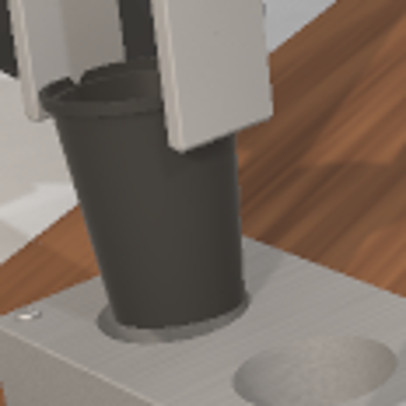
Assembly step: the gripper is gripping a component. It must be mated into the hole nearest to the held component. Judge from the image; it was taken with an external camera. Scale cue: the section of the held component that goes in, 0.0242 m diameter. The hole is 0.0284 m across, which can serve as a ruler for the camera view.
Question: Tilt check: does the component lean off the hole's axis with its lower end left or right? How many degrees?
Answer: 1° left
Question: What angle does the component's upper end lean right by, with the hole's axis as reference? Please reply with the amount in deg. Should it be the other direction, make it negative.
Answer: 1
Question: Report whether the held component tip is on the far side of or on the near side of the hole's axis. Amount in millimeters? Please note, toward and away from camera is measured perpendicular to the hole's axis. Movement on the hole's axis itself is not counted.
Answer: 2 mm to the near side
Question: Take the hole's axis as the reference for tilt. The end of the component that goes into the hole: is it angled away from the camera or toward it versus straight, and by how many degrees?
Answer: Toward the camera, 6°
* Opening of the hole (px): [173, 309]
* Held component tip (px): [179, 306]
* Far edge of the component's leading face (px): [175, 287]
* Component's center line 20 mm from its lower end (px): [160, 199]
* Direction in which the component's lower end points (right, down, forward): [0.12, 0.91, 0.40]
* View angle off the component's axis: 73°
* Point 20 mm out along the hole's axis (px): [154, 208]
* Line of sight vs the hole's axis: 67°
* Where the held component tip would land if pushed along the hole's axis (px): [180, 313]
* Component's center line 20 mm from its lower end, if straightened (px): [160, 203]
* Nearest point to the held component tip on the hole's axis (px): [172, 302]
